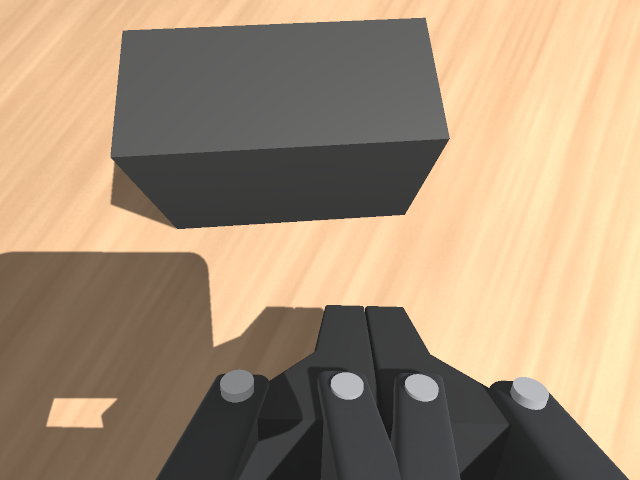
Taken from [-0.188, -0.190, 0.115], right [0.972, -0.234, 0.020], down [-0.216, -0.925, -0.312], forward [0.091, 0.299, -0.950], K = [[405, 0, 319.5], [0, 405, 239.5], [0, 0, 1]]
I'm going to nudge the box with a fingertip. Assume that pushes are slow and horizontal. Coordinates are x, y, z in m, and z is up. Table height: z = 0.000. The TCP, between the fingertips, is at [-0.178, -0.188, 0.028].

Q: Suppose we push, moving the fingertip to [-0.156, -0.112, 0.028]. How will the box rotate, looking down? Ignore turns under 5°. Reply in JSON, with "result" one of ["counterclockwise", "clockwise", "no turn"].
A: {"result": "counterclockwise"}
